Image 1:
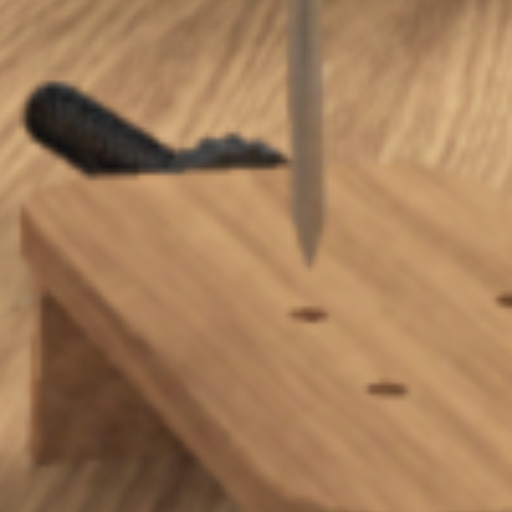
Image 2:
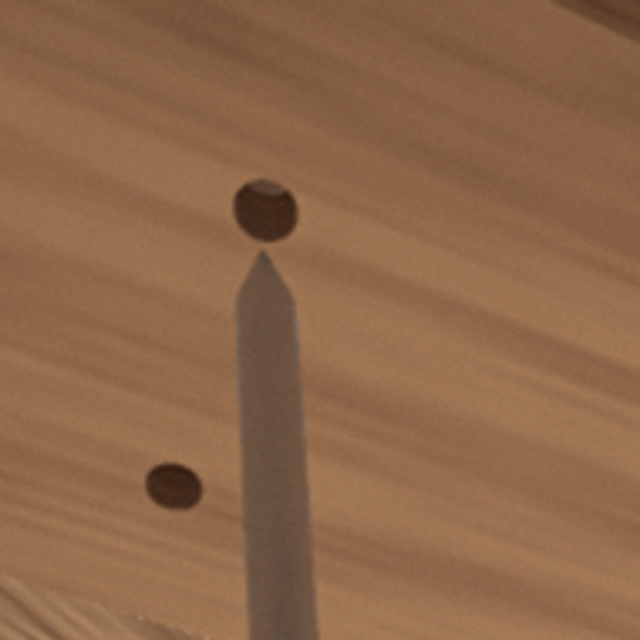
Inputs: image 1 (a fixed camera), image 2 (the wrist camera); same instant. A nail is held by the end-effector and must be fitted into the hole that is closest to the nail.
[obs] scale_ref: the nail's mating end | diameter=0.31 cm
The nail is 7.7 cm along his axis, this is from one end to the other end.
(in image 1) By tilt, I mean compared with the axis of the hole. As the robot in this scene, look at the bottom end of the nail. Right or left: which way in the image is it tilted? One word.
right
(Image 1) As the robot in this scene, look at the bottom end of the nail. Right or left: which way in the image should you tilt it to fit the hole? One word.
left
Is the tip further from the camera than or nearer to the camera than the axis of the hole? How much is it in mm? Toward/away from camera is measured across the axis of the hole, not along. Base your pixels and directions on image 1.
Nearer, 0.1 mm
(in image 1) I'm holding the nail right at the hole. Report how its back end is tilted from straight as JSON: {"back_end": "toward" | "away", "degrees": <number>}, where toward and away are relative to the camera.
{"back_end": "away", "degrees": 1.7}
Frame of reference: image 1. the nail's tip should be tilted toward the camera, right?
no
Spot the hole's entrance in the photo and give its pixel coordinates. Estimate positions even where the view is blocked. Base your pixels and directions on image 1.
(308, 314)
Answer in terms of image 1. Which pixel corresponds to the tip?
(309, 269)
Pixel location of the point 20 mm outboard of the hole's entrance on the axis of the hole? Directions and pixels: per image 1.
(318, 89)
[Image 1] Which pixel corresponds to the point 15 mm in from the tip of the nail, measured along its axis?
(305, 98)
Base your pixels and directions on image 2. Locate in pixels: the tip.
(262, 255)
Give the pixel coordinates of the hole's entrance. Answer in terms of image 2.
(265, 211)
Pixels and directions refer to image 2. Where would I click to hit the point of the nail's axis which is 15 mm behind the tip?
(272, 434)
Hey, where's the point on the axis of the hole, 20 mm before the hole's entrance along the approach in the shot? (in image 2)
(252, 455)
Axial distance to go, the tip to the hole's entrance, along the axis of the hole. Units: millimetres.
4.1 mm
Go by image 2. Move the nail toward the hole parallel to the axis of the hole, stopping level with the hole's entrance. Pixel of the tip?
(265, 209)
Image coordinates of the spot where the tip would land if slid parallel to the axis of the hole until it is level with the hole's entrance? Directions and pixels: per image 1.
(307, 315)
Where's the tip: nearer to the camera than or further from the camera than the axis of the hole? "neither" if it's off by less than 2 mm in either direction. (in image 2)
neither
